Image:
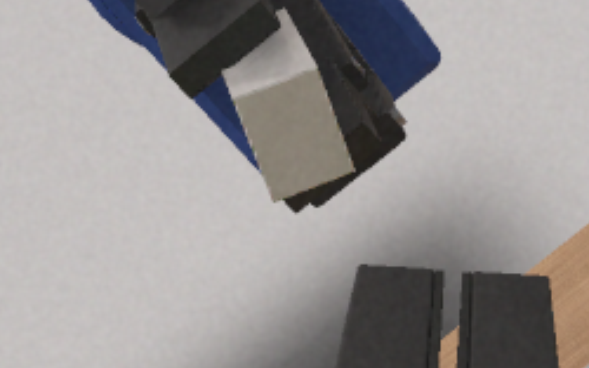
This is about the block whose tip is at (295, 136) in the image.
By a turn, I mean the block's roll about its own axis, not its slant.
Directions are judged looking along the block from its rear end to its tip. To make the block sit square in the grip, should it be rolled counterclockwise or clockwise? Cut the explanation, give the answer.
clockwise
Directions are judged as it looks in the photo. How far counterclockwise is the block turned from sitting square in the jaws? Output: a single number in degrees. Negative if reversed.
-19
